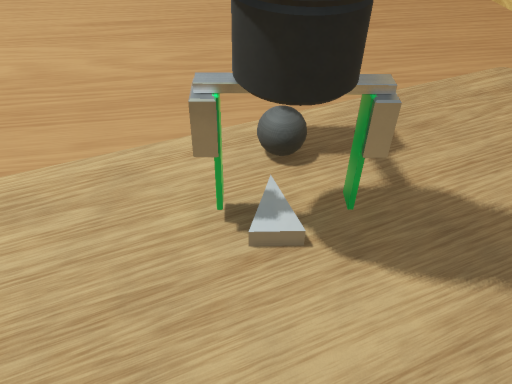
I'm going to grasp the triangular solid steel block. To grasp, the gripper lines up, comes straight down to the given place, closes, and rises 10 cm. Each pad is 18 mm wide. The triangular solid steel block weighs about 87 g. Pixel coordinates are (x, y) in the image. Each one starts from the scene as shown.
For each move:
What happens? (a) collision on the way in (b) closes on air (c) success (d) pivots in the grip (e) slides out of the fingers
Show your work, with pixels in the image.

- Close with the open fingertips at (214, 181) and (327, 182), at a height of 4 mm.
Way in: clear.
The fingers overlap it by 9 mm from their tips.
Width at the pads: 2 mm
Once gripped, the pads press on it about 15° from head-on.
Weight: about 87 g
Center of mass: (274, 217), 32 mm horizontally from the middle of where it's gripped
The pads can hold that.
Answer: c

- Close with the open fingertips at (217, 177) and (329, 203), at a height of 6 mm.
Way in: clear.
The fingers overlap it by 6 mm from their tips.
Width at the pads: 13 mm
Once gripped, the pads press on it about 15° from head-on.
Weight: about 87 g
Center of mass: (274, 217), 25 mm horizontally from the middle of where it's gripped
The pads can hold that.
Answer: c

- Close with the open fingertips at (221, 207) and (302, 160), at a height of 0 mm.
Way in: a finger hits the ball at (298, 118).
Answer: a

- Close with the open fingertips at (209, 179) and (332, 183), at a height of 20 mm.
Way in: clear.
Between the pads: nothing. They close 8 mm short of it.
Answer: b

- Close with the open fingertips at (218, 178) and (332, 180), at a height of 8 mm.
Way in: clear.
The fingers overlap it by 5 mm from their tips.
Width at the pads: 3 mm
Once gripped, the pads press on it about 15° from head-on.
Weight: about 87 g
Center of mass: (274, 217), 31 mm horizontally from the middle of where it's gripped
The pads can hold that.
Answer: c

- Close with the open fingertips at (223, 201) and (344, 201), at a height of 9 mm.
Way in: clear.
The fingers overlap it by 3 mm from their tips.
Width at the pads: 18 mm
Once gripped, the pads press on it about 15° from head-on.
Weight: about 87 g
Center of mass: (274, 217), 12 mm horizontally from the middle of where it's gripped
The pads can hold that.
Answer: c

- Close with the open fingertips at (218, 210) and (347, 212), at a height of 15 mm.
Way in: clear.
Between the pads: nothing. They close 2 mm short of it.
Answer: b
